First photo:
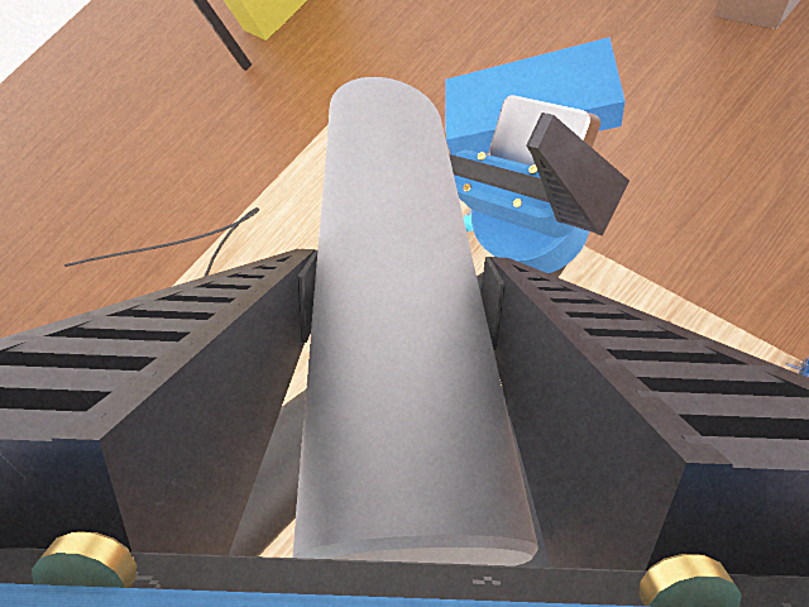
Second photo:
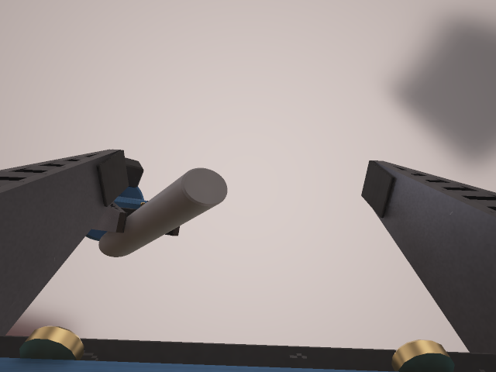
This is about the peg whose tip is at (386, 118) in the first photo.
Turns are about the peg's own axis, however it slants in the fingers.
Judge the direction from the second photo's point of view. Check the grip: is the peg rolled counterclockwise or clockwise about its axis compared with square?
Counterclockwise
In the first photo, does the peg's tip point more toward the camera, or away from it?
Away
